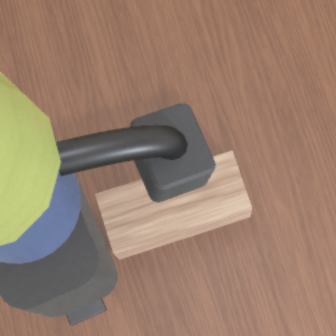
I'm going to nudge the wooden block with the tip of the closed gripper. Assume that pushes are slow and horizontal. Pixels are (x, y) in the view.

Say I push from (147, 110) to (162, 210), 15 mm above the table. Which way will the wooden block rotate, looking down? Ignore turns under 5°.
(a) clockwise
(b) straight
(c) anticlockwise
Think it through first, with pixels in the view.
In the view, it goes mostly down.
The center of mass is at (174, 205).
The push's line passes left of the center of mass.
Pushing down, left of the center of mass, turns it counterclockwise.
Answer: c
